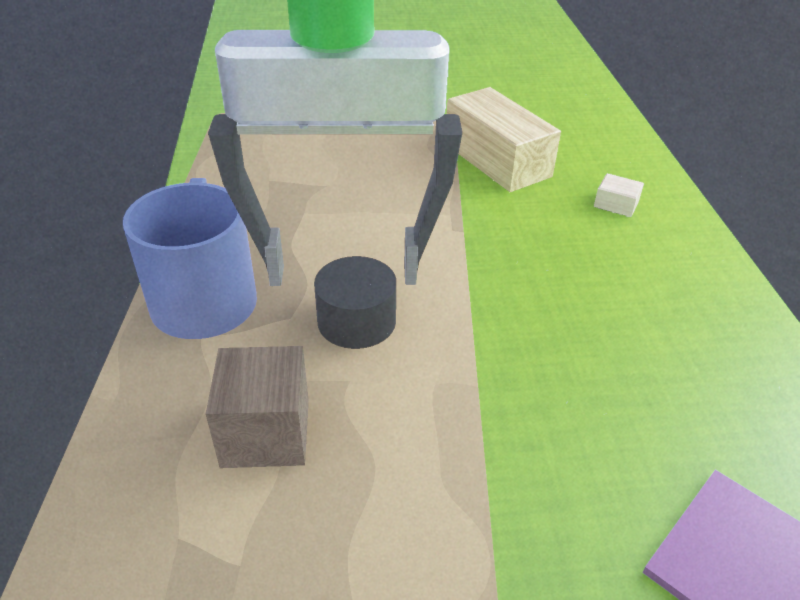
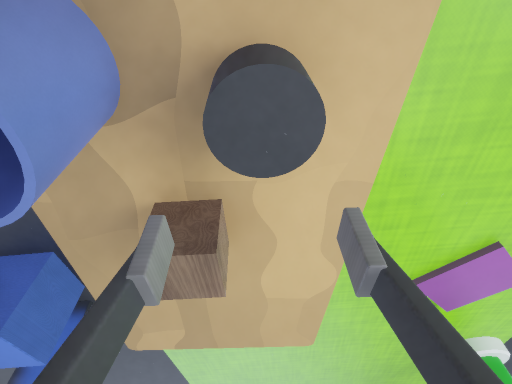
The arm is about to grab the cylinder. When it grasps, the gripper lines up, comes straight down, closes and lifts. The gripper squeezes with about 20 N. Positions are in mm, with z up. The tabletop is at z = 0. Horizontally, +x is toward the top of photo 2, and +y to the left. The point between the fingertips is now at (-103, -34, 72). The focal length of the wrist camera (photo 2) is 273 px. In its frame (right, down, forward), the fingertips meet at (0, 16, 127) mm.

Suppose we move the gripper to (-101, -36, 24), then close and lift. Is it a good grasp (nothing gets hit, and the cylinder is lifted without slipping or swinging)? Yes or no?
No

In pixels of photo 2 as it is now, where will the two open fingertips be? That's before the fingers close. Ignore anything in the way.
(189, 166) and (322, 161)
